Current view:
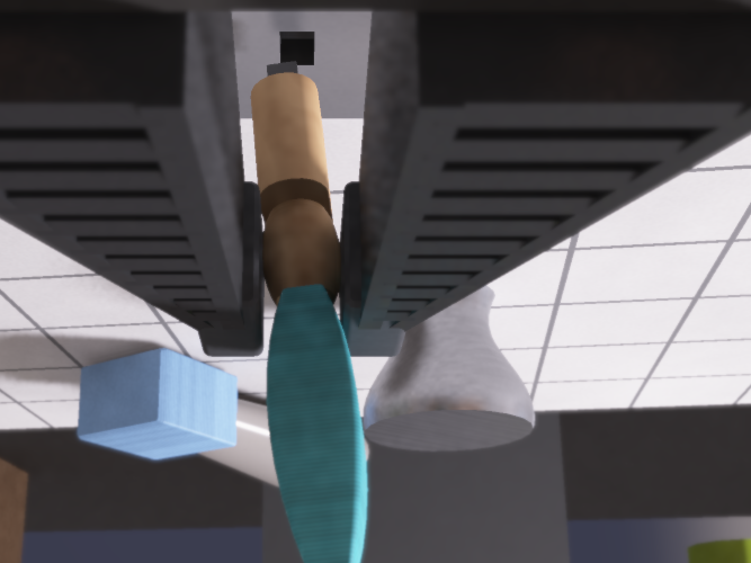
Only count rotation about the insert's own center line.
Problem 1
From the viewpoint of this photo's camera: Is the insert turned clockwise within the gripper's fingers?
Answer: no
